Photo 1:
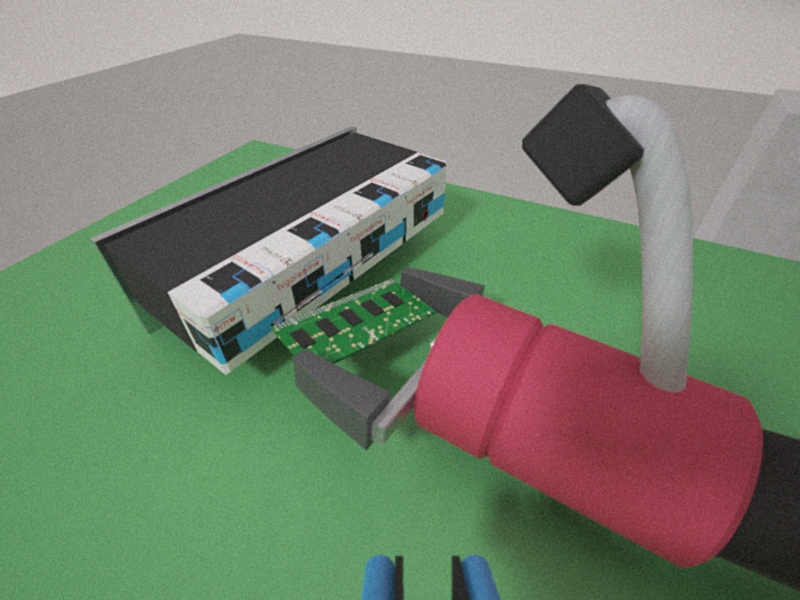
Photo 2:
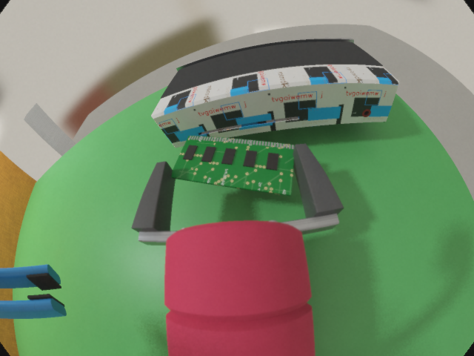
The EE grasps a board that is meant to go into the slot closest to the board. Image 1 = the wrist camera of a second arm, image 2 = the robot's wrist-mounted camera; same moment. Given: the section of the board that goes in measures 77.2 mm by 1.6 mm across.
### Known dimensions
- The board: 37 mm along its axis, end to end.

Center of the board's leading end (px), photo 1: (337, 301)
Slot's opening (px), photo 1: (326, 285)
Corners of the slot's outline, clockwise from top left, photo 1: (272, 322), (371, 252), (371, 255), (273, 326)
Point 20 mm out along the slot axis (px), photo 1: (353, 300)
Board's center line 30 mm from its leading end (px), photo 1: (371, 332)
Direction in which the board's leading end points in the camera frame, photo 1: [-0.66, -0.51, 0.55]
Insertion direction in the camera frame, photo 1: [-0.79, -0.42, 0.45]
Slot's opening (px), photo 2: (246, 125)
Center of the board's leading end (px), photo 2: (238, 139)
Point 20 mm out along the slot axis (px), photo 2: (245, 145)
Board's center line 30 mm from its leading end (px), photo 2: (227, 176)
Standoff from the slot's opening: 13 mm
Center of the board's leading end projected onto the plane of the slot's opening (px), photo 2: (238, 126)
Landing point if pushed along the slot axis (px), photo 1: (319, 291)
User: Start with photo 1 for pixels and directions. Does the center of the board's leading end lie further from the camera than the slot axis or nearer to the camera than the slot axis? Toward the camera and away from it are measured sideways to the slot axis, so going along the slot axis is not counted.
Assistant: Nearer
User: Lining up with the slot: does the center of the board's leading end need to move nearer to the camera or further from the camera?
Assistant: Further
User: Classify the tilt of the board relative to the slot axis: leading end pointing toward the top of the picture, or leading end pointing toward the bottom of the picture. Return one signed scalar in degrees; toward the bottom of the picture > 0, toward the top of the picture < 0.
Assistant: -9
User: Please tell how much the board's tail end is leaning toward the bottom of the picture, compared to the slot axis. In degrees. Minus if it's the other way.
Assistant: 9
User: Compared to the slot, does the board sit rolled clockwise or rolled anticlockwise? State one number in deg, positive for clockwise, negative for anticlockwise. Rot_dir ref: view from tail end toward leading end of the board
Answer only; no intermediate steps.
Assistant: 9
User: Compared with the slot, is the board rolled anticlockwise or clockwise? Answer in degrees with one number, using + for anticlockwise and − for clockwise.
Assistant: -9
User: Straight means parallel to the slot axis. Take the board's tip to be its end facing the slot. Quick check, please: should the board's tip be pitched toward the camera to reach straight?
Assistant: Yes
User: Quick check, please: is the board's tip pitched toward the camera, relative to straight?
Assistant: No
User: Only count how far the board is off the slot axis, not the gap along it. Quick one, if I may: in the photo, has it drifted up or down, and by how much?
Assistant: Down, 5 mm
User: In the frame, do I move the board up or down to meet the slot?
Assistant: up
